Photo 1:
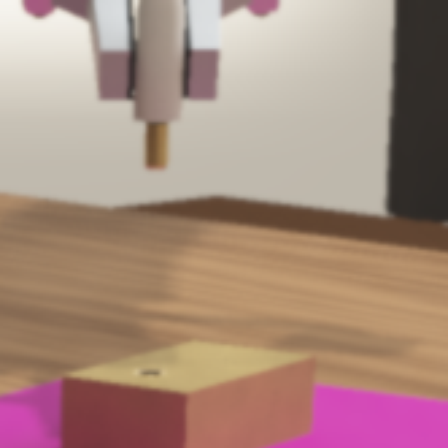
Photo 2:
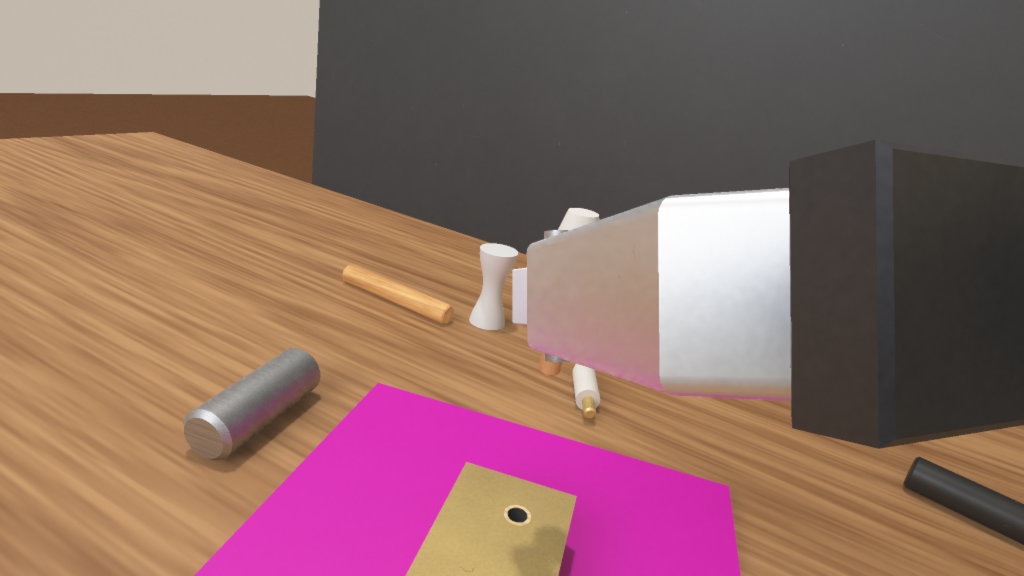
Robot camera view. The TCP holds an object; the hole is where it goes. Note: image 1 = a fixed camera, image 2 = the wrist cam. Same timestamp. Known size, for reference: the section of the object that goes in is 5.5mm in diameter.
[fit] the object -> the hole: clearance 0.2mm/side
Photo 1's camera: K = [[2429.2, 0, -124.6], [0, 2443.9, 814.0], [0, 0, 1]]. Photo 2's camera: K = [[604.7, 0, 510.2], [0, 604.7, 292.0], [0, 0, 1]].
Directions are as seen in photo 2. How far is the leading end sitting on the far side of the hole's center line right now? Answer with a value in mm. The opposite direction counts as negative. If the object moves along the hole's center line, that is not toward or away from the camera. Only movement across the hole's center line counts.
0.1
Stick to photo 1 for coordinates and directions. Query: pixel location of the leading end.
(155, 169)
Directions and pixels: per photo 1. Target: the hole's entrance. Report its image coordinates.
(150, 372)
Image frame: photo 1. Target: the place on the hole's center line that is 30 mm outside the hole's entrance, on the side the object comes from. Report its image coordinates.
(153, 244)
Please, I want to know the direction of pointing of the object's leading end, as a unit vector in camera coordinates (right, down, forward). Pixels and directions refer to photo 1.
[0.01, 0.93, 0.36]
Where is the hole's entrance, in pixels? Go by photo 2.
(517, 515)
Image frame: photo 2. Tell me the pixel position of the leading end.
(548, 372)
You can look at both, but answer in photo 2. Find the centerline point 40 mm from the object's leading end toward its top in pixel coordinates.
(581, 222)
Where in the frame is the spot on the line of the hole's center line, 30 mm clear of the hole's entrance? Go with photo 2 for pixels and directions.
(536, 427)
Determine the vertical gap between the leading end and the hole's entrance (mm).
47.1 mm
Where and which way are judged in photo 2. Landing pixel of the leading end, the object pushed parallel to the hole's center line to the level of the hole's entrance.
(517, 514)
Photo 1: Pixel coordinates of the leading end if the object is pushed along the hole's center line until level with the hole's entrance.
(150, 372)
